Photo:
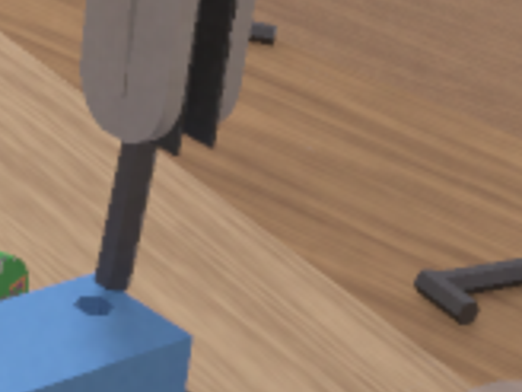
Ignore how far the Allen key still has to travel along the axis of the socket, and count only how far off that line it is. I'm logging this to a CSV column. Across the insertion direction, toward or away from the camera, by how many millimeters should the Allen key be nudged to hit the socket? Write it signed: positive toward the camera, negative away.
5.0

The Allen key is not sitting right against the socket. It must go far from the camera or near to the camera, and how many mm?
Near to the camera, by 5.0 mm.

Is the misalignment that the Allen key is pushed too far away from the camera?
Yes

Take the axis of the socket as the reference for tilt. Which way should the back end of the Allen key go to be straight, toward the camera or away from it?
Toward the camera, by 6°.

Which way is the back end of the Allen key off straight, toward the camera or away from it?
Away from the camera, by 6°.

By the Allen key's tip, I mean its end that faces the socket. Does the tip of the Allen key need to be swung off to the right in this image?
Yes.

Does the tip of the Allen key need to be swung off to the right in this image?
Yes.

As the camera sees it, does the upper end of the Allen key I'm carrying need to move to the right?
No

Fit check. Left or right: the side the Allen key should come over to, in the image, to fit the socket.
Left

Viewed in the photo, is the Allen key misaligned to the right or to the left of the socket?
Right

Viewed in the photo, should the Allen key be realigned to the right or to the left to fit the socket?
Left
